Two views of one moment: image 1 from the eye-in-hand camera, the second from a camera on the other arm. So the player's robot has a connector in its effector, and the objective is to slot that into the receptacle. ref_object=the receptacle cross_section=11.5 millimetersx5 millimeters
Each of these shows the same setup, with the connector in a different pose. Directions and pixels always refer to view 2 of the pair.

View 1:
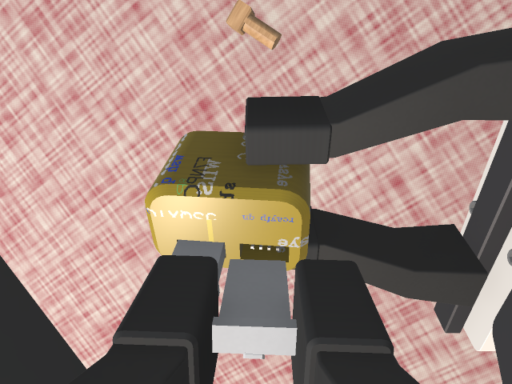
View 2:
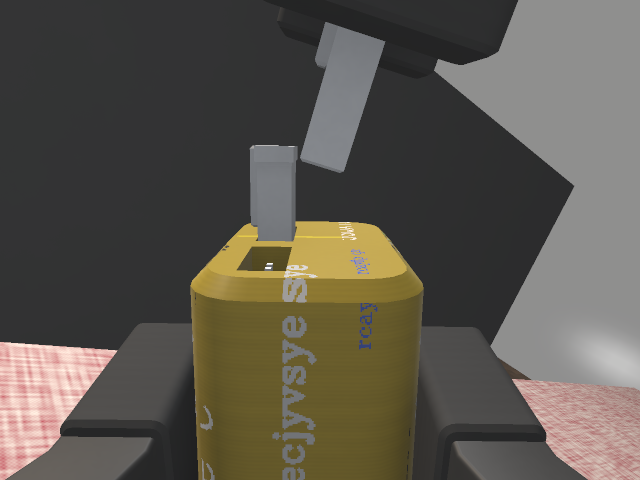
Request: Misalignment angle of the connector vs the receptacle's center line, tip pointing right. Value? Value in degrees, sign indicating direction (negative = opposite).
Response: -16
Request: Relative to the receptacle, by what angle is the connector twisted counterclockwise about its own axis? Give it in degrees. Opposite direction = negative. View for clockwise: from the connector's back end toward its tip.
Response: -1
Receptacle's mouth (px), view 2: (267, 257)
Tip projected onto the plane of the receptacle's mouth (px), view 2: (320, 257)

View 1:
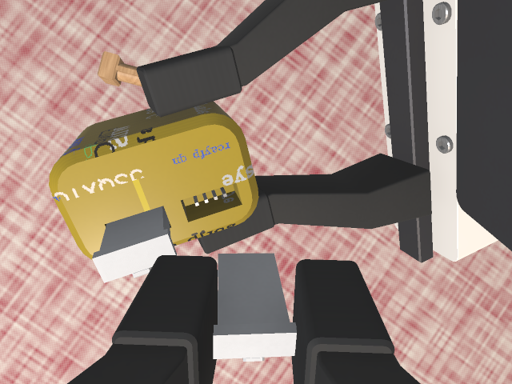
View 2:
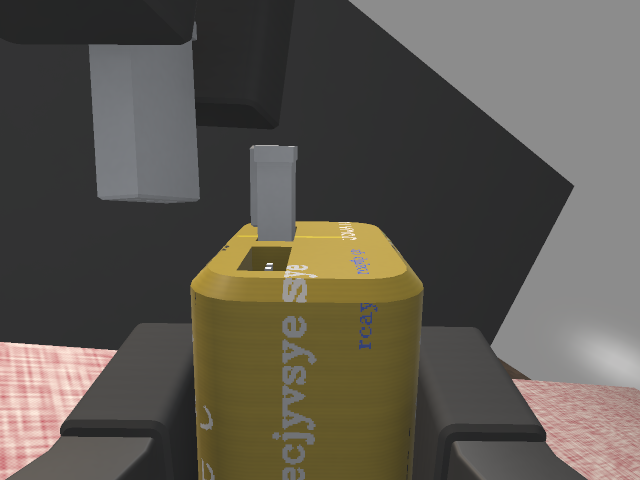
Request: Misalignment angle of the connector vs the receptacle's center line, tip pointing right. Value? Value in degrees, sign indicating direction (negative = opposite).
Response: 1
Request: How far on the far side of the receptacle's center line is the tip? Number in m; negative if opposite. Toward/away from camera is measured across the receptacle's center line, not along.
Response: -0.0001
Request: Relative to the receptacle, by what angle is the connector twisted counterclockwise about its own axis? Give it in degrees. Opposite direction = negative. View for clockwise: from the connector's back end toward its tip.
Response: -16
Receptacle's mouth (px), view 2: (267, 257)
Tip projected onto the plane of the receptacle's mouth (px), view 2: (157, 261)

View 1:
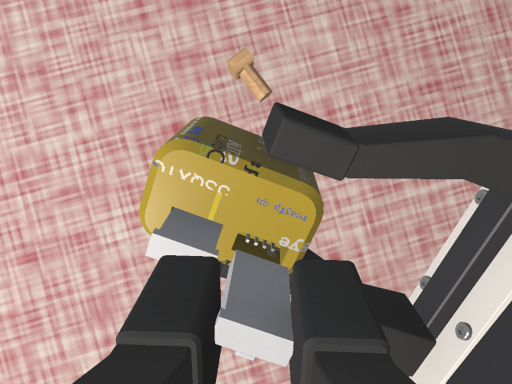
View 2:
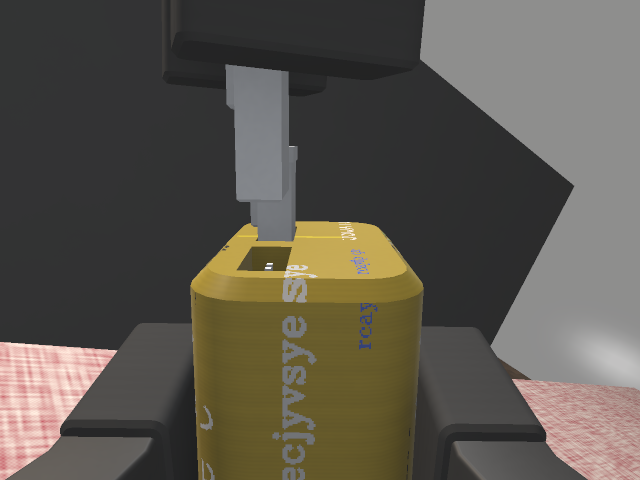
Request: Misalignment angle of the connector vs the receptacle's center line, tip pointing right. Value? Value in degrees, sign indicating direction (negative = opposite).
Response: 0
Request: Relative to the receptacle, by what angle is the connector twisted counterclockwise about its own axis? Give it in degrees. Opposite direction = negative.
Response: 0
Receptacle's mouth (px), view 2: (267, 257)
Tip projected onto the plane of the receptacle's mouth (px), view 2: (265, 257)
